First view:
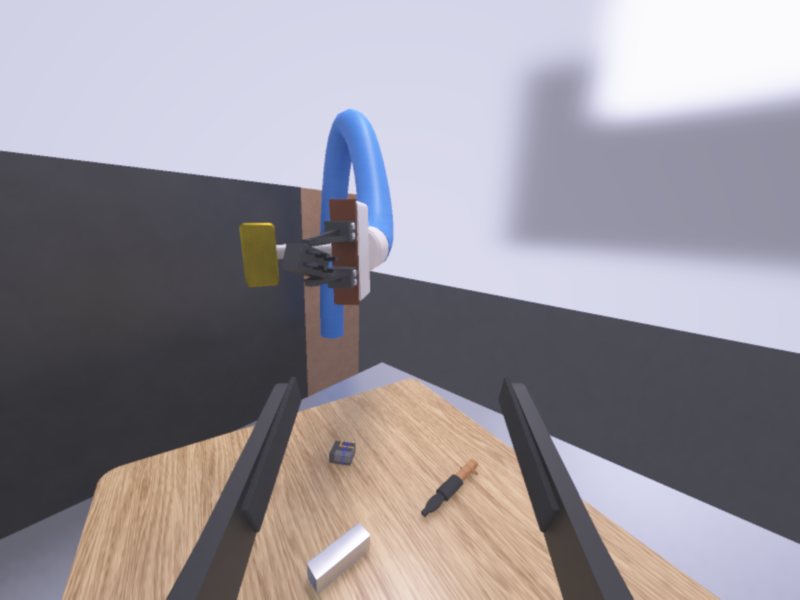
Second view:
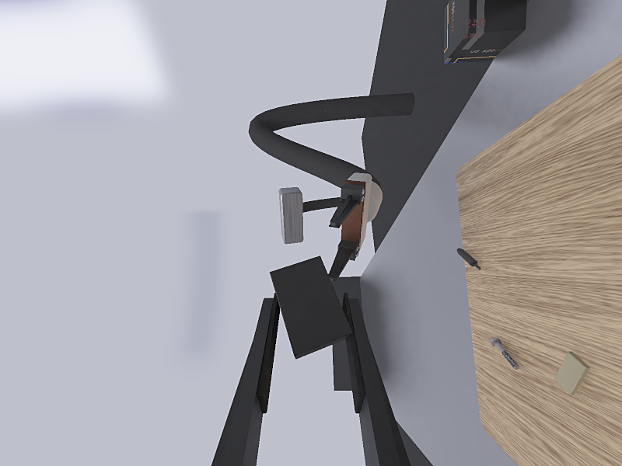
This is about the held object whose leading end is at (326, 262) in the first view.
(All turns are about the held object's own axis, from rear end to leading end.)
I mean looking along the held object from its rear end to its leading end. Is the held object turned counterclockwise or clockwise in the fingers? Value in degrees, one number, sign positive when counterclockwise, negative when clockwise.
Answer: +20
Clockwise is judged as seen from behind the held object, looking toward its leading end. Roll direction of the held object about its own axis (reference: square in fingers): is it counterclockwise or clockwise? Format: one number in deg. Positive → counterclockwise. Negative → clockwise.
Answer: +20
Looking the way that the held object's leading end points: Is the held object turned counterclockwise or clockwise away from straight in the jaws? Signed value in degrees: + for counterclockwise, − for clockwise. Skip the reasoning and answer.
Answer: +20
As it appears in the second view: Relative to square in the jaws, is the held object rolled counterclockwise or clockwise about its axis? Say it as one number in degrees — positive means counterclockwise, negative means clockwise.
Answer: +20
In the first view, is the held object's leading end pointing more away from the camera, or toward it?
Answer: toward
